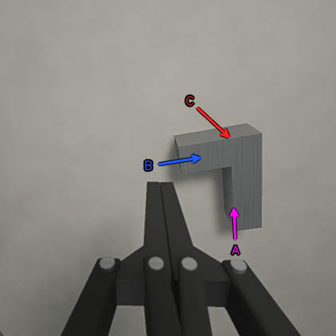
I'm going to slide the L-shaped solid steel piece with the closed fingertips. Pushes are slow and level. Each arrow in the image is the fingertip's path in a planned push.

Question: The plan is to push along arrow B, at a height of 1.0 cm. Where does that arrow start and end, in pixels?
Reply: From [159, 164] to [199, 157]

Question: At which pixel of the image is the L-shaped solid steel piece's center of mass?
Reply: [229, 169]

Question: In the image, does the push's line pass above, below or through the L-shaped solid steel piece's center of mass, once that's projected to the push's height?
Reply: Above it

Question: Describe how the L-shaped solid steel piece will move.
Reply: It slides, and turns clockwise by about 10° (seen from above).
